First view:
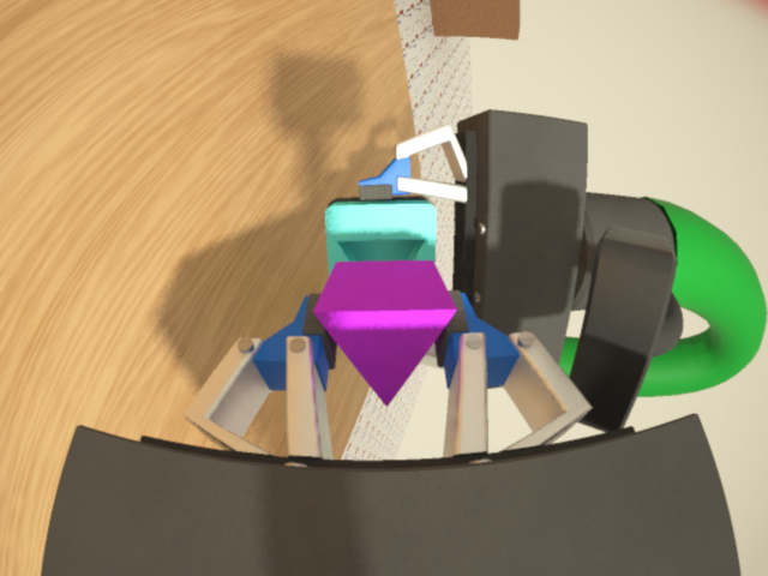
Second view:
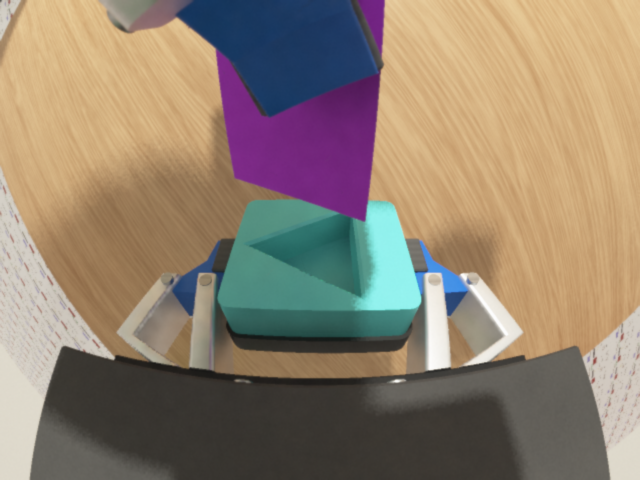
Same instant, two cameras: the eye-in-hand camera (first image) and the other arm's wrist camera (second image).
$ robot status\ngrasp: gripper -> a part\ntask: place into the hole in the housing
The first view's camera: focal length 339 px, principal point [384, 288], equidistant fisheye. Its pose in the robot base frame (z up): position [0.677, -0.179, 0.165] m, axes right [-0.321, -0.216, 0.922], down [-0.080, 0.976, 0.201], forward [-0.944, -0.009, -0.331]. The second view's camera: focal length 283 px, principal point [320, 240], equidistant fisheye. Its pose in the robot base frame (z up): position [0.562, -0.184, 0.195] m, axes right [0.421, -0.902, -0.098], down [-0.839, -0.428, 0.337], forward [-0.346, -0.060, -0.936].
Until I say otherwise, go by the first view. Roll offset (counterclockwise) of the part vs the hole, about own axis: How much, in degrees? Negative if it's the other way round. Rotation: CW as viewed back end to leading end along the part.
0.0
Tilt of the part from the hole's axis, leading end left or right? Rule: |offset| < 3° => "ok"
ok
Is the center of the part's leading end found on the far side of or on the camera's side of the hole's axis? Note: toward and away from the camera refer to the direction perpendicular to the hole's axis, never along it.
far side
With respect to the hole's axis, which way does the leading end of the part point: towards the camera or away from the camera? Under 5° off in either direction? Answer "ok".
ok
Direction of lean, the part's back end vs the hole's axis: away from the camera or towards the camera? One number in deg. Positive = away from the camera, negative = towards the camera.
0.1
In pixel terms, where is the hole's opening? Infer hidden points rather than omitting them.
[381, 265]
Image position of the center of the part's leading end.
[384, 287]
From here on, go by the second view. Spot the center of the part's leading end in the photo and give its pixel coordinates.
[315, 176]
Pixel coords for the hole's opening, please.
[319, 244]
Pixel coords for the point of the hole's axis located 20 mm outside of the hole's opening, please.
[320, 191]
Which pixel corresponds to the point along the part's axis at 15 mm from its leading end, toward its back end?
[314, 122]
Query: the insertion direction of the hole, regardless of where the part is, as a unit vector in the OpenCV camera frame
[0.00, 0.74, 0.68]
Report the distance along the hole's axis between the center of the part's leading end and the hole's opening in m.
0.0254 m
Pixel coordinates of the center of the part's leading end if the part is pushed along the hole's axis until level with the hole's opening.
[316, 246]
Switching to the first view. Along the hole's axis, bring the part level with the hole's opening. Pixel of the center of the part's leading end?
[384, 268]
